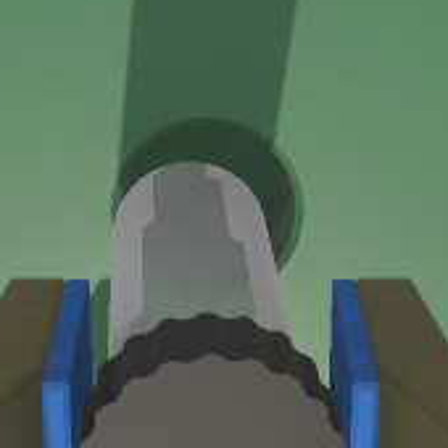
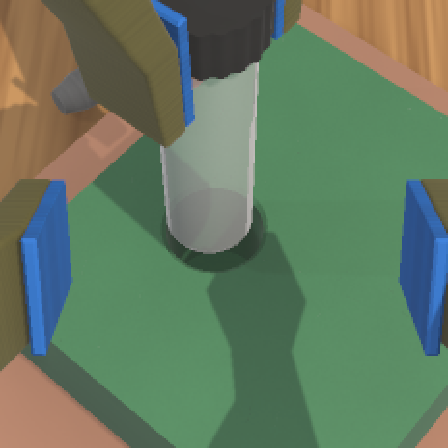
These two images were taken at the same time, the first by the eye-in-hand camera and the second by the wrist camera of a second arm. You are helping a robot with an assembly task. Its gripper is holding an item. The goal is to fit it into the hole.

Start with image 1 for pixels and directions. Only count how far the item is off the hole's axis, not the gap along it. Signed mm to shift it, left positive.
-2.2 mm
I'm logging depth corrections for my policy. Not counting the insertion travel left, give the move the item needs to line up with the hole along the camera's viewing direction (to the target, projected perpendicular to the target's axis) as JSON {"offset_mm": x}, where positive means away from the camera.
{"offset_mm": -0.7}
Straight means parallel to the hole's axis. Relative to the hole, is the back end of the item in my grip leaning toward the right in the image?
Yes
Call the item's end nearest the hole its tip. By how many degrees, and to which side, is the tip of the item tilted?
2.3° to the left
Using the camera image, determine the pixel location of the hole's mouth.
[207, 212]
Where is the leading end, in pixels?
[189, 234]
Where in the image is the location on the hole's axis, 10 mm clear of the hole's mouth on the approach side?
[207, 236]
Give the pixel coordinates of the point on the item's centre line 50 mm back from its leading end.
[204, 393]
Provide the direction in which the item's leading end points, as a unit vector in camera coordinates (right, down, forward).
[-0.04, -0.39, 0.92]
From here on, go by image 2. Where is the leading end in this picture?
[209, 219]
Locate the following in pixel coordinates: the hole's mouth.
[214, 226]
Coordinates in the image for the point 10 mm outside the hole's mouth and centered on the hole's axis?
[213, 203]
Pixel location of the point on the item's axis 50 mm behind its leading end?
[205, 65]
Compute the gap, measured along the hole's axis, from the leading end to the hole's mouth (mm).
6.9 mm
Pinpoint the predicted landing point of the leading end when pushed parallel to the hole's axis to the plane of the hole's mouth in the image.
[210, 234]
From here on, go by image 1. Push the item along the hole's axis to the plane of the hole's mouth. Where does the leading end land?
[190, 217]
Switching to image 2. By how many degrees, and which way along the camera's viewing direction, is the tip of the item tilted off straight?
1.8° toward the camera
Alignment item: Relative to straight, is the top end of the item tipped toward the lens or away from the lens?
The top end is tipped 1.8° away from the lens.
